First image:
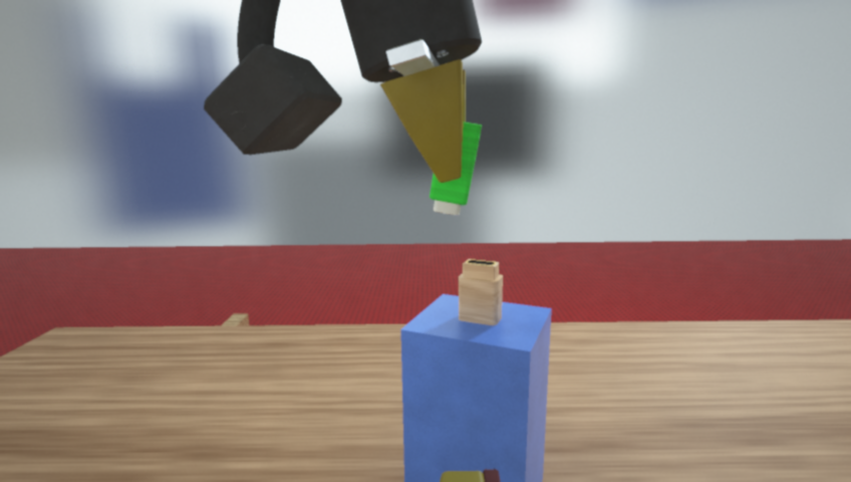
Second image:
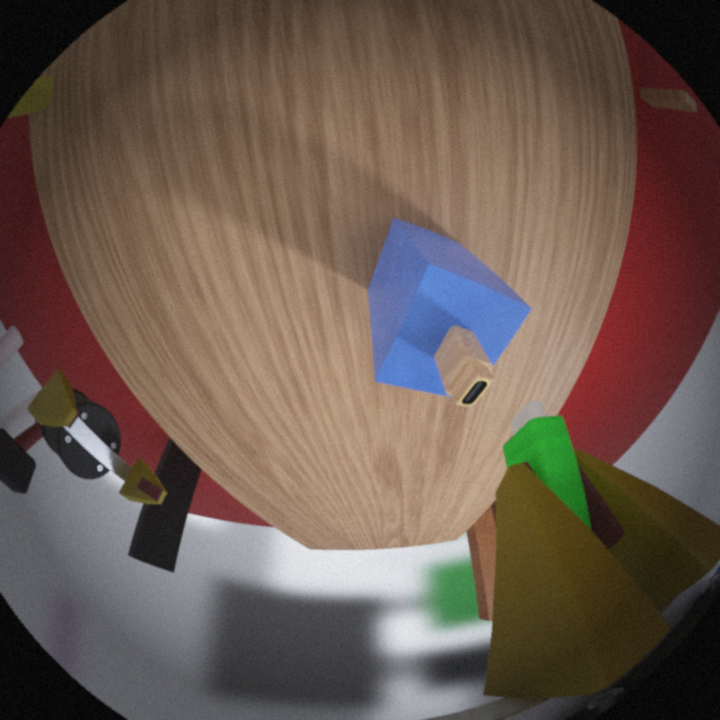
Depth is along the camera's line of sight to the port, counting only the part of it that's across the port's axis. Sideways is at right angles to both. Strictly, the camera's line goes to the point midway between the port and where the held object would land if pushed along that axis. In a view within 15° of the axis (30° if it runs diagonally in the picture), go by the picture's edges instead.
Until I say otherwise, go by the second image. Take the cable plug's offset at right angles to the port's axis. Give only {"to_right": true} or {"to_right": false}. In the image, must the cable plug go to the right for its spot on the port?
{"to_right": false}
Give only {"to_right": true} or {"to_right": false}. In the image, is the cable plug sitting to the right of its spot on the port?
{"to_right": true}
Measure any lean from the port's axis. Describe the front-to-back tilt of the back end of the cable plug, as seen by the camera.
Leaning away from the camera
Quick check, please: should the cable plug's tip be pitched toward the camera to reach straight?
No
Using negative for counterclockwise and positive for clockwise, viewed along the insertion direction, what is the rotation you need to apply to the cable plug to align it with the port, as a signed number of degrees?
+17°
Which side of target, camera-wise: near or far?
Near.
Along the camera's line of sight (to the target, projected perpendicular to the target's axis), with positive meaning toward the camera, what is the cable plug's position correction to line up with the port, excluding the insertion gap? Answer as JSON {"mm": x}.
{"mm": -12.1}
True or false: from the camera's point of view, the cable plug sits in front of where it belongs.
True
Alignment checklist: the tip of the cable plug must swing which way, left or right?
left
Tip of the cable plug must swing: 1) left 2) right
1
